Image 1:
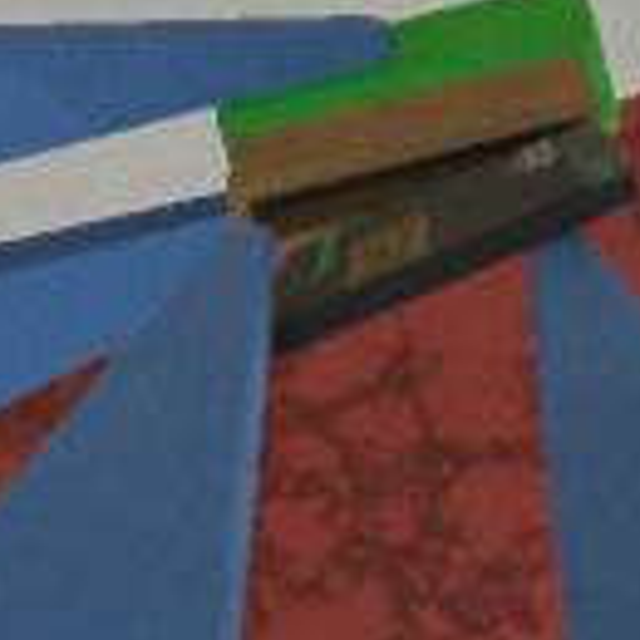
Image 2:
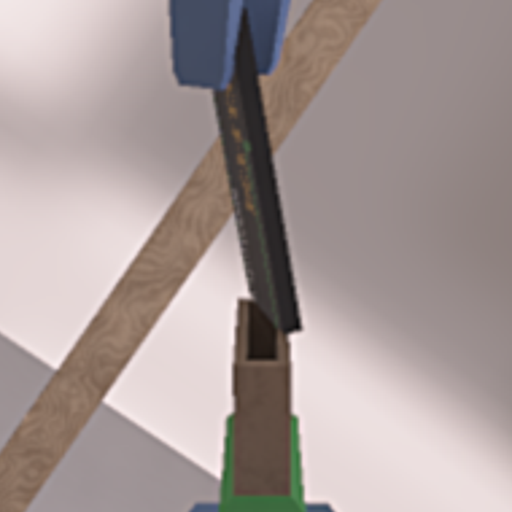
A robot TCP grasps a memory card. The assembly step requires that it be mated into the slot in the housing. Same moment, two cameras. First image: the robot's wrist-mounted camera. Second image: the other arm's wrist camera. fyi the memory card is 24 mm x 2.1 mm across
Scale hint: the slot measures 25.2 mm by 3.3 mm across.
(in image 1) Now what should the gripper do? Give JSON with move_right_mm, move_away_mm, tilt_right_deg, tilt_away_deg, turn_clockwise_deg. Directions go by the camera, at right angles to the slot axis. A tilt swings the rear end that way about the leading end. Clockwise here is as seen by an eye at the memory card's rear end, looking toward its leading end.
{"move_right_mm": -1.8, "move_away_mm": -1.0, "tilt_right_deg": 0, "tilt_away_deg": 10, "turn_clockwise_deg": 9}
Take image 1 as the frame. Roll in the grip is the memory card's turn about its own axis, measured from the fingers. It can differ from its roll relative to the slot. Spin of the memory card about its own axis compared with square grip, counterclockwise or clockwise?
Counterclockwise
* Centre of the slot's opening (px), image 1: (420, 180)
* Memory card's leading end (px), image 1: (445, 198)
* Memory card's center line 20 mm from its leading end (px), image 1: (448, 237)
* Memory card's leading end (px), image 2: (274, 312)
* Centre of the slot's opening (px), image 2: (262, 328)
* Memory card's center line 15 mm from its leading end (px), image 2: (249, 176)
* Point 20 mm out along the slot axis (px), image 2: (262, 142)
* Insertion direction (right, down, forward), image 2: [0.00, 0.96, 0.30]
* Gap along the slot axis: 1 mm
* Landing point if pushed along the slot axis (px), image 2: (274, 324)
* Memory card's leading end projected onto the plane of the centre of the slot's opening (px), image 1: (444, 192)
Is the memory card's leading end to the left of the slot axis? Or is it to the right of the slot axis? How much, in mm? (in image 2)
1 mm right
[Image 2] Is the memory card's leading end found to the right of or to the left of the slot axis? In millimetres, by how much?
1 mm right
